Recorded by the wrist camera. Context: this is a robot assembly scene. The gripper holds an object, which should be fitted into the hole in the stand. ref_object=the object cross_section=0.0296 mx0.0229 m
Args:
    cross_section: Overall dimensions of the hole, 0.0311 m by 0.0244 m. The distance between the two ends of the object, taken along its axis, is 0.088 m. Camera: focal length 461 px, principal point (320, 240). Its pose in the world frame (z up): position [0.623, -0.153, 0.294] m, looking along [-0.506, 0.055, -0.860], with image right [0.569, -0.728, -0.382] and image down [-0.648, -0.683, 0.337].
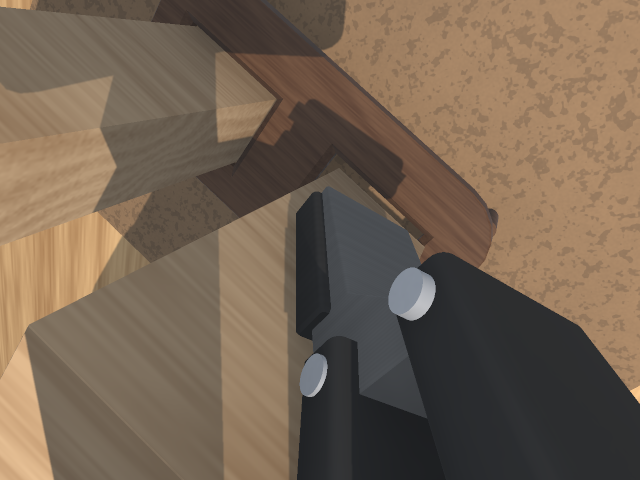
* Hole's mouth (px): (348, 227)
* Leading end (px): (353, 237)
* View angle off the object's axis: 23.7°
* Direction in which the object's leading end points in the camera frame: [0.34, -0.29, 0.89]
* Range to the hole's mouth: 12.4 cm
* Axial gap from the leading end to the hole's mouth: 1.8 mm
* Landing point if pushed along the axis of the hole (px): (355, 235)
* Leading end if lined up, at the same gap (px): (346, 229)
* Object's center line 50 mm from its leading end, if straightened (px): (260, 334)
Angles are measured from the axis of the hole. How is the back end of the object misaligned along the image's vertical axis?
Tilted up
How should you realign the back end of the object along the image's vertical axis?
Tilt it down
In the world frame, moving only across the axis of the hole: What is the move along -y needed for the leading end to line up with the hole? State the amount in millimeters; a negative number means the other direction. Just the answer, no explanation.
-2.9
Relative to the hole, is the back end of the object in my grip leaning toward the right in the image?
Yes
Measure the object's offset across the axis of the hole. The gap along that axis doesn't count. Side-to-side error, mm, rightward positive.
2.1 mm
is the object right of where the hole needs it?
yes
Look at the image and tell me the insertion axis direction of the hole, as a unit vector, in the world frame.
[0.00, 0.00, -1.00]
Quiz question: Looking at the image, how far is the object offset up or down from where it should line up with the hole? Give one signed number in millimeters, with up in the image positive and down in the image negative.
-2.0 mm
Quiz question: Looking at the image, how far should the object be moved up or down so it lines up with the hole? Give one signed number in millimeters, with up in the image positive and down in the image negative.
+2.0 mm
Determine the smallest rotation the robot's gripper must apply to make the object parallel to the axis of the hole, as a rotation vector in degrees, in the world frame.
[0, -4, 0]
